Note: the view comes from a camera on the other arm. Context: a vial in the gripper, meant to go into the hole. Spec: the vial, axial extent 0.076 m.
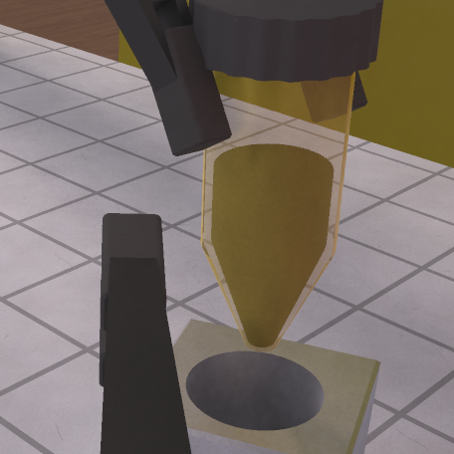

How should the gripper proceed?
It's lined up and straight, so push it straight in.
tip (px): (261, 343)
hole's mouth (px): (254, 388)
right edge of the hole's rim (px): (324, 397)
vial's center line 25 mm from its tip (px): (268, 242)
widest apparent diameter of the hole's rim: 139 px
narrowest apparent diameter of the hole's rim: 78 px
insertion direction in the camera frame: [-0.02, 0.87, 0.49]
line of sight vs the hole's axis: 56°
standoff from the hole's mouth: 12 mm
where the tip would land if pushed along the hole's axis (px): (255, 389)
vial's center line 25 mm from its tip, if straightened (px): (272, 241)
